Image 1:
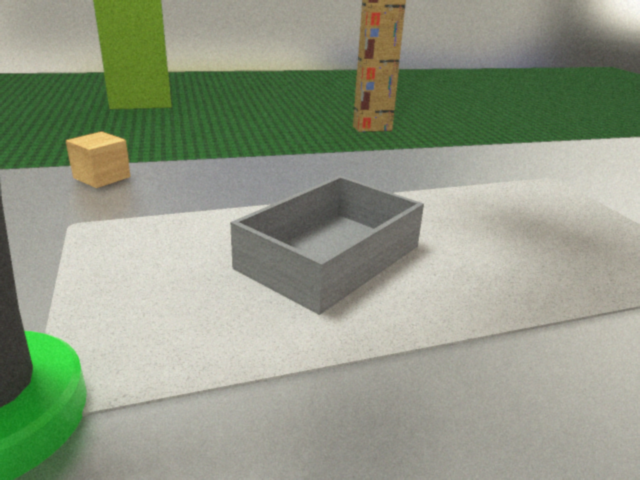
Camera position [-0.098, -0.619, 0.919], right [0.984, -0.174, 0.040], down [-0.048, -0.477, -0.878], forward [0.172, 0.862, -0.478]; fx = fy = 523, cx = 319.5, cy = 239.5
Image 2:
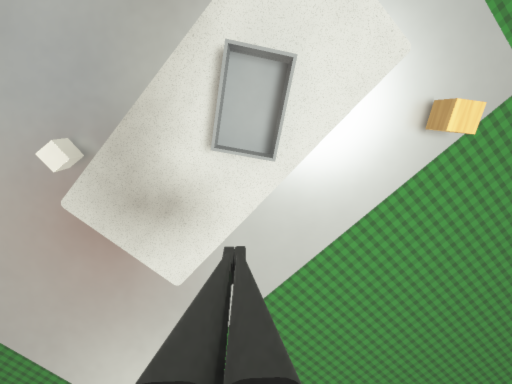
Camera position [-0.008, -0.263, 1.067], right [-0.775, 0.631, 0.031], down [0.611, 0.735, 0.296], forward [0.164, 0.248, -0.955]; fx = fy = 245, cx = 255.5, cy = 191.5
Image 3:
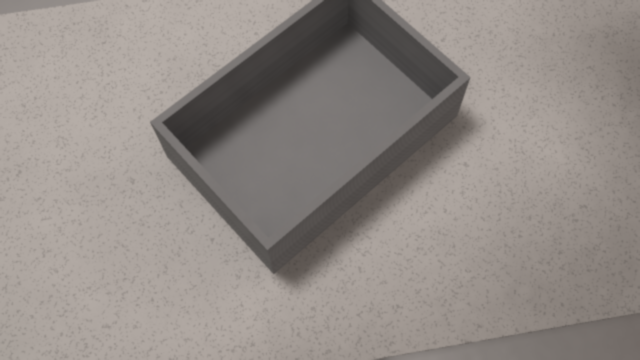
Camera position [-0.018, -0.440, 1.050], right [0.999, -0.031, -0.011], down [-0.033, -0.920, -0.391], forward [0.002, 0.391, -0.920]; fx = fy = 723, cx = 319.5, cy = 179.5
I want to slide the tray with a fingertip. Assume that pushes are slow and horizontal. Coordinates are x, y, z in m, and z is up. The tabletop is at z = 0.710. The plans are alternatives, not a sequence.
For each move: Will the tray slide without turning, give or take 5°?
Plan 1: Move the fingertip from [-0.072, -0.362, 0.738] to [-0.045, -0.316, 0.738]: Yes
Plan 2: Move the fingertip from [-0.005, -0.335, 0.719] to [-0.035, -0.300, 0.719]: No
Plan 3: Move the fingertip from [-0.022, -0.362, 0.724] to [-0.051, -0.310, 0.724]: No
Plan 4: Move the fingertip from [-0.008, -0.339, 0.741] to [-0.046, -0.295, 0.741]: No
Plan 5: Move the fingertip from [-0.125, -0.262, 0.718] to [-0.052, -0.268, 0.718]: No
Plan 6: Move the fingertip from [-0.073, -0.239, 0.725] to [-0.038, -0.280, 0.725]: No
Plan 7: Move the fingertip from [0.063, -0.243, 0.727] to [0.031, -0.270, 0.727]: No
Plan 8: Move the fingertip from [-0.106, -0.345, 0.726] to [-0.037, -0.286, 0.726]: Yes
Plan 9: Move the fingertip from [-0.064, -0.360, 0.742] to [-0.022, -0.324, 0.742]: No
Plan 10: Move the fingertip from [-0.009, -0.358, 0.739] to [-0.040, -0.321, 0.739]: No
